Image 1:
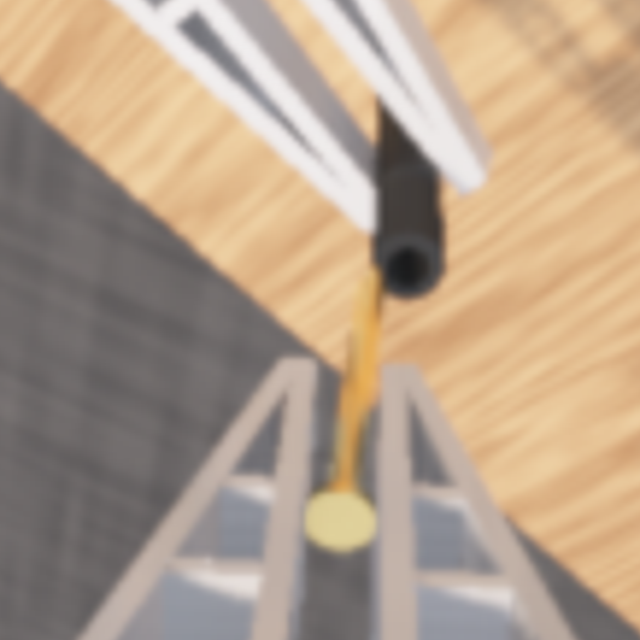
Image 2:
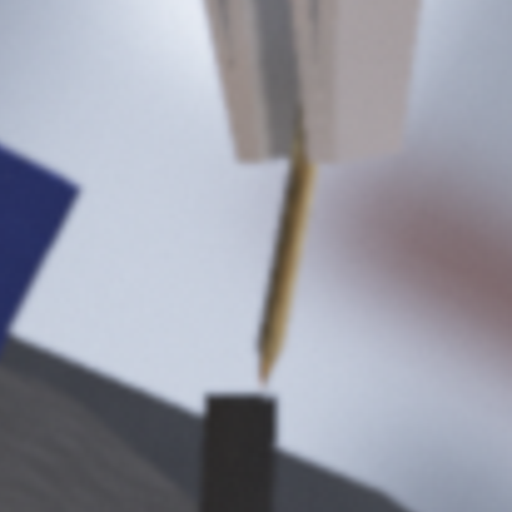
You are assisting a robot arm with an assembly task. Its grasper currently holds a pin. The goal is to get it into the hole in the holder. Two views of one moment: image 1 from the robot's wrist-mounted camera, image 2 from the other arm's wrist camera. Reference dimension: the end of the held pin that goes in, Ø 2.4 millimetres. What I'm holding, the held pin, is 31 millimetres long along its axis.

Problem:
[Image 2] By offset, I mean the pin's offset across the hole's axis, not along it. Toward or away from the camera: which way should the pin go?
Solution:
Away from the camera

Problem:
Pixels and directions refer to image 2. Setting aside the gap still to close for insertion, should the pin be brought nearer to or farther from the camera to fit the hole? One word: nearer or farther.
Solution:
farther

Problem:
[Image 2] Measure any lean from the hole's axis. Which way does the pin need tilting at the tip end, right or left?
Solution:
Right

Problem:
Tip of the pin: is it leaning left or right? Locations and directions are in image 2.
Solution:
Left.

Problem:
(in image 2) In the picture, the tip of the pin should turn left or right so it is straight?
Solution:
right

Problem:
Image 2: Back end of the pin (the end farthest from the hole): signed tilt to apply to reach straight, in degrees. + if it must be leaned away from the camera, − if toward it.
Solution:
-3.8°

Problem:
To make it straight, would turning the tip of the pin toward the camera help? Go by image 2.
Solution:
No

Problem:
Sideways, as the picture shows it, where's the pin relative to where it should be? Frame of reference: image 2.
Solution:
Too far right

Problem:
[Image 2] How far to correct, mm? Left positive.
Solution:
1.6 mm
